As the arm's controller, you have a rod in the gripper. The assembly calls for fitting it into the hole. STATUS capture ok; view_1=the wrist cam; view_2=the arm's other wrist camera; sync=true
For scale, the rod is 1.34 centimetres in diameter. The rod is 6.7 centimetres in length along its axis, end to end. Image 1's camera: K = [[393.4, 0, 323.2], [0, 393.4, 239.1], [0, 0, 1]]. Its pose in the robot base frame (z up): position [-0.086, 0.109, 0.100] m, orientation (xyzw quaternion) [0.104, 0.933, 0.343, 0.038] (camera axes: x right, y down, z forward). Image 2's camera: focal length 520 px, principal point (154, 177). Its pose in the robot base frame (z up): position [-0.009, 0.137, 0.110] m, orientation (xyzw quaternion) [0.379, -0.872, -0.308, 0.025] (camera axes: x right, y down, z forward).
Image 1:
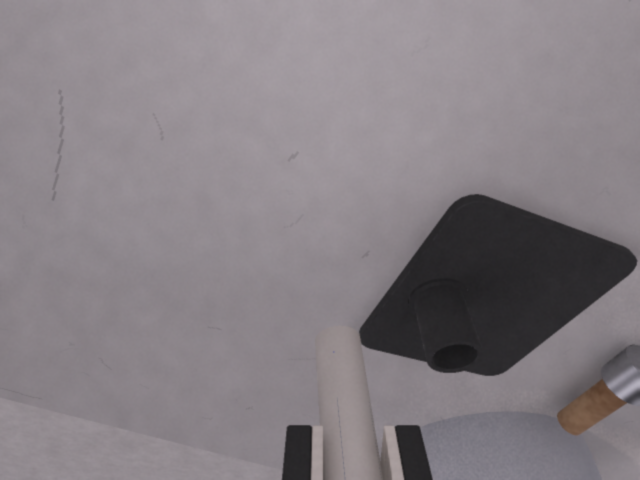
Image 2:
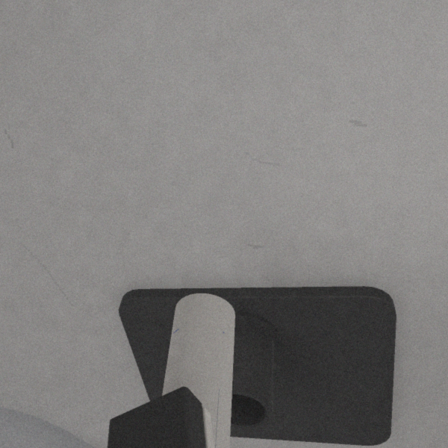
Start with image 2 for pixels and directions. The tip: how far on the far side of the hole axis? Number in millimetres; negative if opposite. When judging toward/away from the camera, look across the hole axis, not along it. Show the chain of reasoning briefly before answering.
Image 2: tip at (205, 313), hole at (238, 411)
Image 1: tip at (337, 339), hole at (455, 358)
Let g be the gap along the axis, d the offset away from image 2's camera, and s the offset to the right in image 2
s ≈ -10.4 mm
In image 2 it looks -19.1 mm out along the axis: 0.85 g + 0.53 d + 0.02 s = -19.1
In image 1 it looks -31.0 mm across the axis (right is positive): 0.59 d + 0.81 s = -31.0
Solving: g = 1.6 mm, d = -38.3 mm
Answer: -38.3

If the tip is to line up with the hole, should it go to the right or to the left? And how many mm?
10.4 mm right

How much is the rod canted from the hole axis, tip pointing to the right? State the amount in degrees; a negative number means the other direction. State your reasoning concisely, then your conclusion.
Tip at (205, 313)
10 mm back along its center line: (201, 351)
If it were straight, that would be at (199, 349)
The difference has a component of 1.7 px to the right
At about 4.82 px/mm, that's 1.7 / 4.82 = 0.4 mm
Its tail end leans asin(0.4 / 10) = 2° that way, so its tip points to the left
Answer: -2

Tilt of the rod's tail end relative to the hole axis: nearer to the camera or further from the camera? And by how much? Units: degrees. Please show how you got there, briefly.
If it were straight, the rod would be seen about 49° from end-on
It's seen about 52° from end-on
Its tail end leans 52 - 49 = 3° further from the camera, so its tip points nearer to the camera
Answer: 3° further

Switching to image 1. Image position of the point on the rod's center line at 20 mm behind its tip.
(344, 405)

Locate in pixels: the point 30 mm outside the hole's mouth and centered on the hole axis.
(484, 459)

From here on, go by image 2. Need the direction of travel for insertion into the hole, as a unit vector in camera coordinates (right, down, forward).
[0.19, -0.56, 0.81]

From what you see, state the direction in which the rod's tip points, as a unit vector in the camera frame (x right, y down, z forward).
[0.15, -0.61, 0.78]

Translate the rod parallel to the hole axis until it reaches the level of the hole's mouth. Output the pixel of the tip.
(205, 307)

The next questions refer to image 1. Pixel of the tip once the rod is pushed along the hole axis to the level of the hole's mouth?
(337, 334)
